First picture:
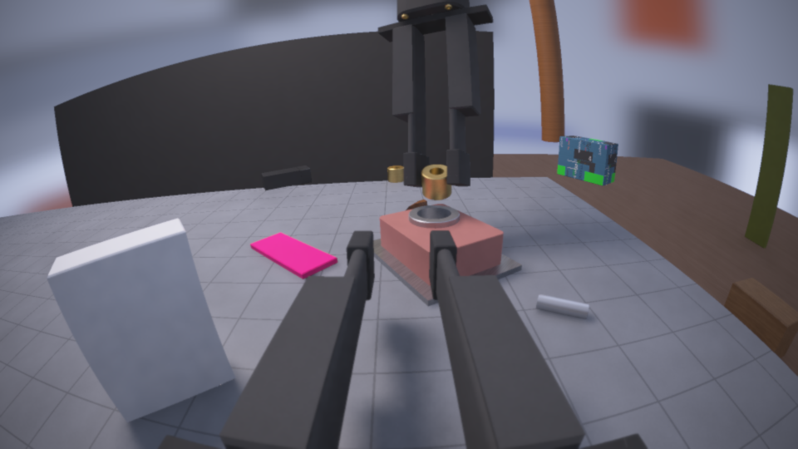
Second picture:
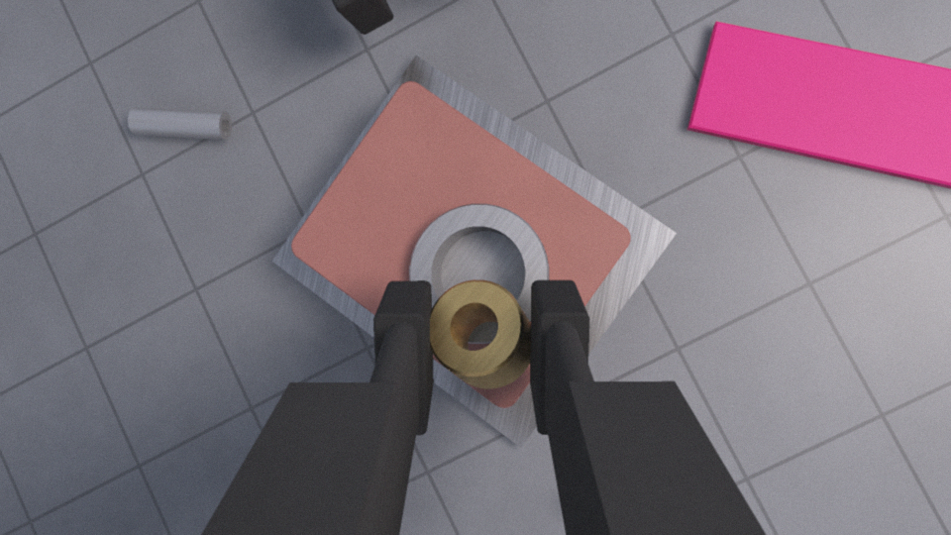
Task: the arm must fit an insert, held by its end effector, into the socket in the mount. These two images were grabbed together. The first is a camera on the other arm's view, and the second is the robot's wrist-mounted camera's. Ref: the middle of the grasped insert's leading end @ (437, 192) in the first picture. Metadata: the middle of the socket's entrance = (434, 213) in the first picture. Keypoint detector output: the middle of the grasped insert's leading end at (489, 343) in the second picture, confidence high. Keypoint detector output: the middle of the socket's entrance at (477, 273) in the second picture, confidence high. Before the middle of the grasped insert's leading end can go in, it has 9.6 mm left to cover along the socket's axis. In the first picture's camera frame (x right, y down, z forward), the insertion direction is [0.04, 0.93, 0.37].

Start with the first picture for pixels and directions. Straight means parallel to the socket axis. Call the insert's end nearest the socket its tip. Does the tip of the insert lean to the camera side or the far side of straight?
It leans to the far side, by 16°.

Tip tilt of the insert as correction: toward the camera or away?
As correction, the tip should be tilted 16° toward the camera.

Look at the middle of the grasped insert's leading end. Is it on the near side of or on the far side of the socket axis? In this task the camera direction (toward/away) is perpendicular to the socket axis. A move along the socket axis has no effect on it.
far side

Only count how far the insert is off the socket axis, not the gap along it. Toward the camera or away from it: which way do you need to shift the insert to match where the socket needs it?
Toward
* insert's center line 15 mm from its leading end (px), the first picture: (436, 173)
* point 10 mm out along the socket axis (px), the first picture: (434, 198)
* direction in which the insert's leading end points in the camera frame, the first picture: [0.07, 0.79, 0.61]
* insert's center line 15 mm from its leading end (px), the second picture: (475, 328)
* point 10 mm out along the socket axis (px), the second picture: (472, 271)
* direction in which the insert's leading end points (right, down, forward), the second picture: [0.21, 0.30, 0.93]
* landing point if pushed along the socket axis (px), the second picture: (494, 341)
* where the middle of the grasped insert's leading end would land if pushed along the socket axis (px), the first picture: (437, 205)
